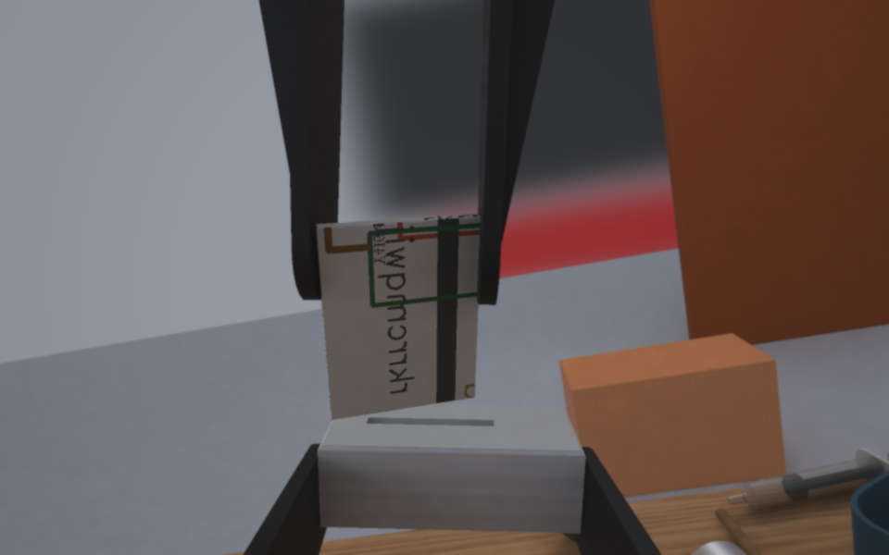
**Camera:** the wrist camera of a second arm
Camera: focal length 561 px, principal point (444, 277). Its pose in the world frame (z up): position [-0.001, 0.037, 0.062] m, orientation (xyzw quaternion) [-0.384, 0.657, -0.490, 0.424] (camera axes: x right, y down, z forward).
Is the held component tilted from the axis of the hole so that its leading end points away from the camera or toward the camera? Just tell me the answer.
Away

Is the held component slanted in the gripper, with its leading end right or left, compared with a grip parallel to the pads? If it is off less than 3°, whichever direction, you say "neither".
neither

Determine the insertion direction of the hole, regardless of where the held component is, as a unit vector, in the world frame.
[0.11, 0.16, -0.98]

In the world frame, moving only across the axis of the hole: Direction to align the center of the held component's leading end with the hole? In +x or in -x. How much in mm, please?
11.6 mm +x

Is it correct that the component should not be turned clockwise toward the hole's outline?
No

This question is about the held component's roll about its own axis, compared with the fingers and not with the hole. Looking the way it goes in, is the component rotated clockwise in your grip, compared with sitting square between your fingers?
No

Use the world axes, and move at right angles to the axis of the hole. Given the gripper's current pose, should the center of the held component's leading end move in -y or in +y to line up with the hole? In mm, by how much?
8.7 mm -y

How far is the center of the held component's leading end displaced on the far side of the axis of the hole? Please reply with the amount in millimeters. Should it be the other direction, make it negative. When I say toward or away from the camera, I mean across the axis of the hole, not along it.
-13.8

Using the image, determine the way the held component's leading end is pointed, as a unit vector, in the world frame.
[0.28, 0.10, -0.96]

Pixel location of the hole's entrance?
(430, 421)

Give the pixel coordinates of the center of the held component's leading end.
(404, 405)

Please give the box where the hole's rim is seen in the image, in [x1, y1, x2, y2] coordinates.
[366, 417, 494, 426]

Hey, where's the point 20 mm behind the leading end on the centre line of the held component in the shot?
(402, 295)

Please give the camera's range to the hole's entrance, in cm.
11.2 cm

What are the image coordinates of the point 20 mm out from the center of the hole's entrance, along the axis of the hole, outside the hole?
(431, 322)

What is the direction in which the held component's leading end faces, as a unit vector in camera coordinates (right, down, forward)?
[-0.01, 0.92, 0.38]

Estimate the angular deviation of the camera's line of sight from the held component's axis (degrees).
55

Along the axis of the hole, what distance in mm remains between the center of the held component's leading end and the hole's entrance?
9.8 mm

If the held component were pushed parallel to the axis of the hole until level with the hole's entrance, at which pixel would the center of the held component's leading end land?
(404, 459)

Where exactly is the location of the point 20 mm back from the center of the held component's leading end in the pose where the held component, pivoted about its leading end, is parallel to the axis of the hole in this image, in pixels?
(403, 288)

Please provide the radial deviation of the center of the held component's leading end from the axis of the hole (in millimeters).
14.5

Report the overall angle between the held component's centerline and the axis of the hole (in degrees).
11
